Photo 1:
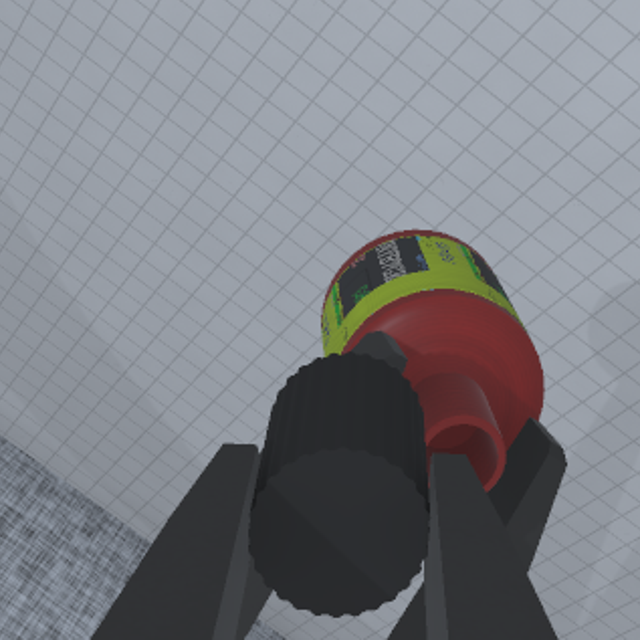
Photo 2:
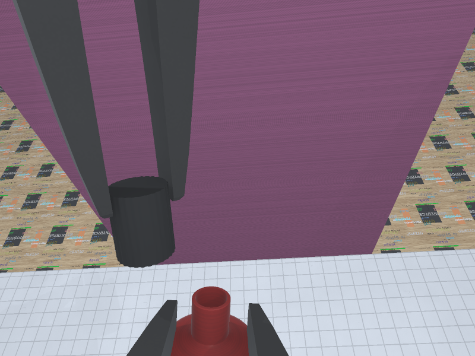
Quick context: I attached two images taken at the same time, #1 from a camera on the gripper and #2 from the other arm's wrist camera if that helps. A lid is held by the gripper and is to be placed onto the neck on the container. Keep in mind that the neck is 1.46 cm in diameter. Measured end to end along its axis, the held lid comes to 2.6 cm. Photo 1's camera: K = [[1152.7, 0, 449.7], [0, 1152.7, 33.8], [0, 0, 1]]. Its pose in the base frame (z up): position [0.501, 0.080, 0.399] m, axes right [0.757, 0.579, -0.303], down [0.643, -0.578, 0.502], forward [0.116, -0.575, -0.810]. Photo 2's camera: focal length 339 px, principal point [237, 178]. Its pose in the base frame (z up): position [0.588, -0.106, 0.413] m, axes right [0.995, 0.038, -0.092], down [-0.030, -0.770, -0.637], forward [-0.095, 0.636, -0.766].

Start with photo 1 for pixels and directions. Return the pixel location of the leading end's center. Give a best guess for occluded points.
[347, 424]

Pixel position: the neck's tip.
[460, 460]

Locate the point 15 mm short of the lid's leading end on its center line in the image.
[343, 483]

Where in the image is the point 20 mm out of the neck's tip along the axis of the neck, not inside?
[485, 535]

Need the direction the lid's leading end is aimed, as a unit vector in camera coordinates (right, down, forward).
[-0.05, -0.15, 0.99]

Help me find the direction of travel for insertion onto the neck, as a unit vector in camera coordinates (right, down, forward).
[-0.16, -0.16, 0.97]

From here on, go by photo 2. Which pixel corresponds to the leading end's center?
[146, 251]

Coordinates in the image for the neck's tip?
[211, 297]

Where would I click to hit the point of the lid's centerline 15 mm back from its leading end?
[141, 214]

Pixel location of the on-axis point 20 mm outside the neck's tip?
[213, 249]

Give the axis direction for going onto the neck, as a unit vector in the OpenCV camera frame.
[-0.06, 0.96, 0.28]

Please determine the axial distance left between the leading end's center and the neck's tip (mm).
17

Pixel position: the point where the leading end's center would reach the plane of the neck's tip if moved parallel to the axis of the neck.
[147, 290]

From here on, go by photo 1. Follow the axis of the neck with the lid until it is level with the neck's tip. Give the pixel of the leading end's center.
[338, 370]

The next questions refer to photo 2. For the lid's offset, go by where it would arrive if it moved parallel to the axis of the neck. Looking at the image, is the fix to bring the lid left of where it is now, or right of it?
The fix is to bring it right.

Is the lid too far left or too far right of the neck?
left

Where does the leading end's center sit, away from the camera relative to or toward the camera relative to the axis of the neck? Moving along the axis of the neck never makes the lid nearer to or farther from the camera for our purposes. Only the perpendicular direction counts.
Away

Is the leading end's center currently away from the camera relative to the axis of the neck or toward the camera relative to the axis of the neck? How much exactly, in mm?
6 mm away

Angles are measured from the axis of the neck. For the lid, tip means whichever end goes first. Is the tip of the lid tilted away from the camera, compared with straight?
Yes

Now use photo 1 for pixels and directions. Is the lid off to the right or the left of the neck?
It's off to the left.

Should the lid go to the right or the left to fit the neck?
It should go to the right.
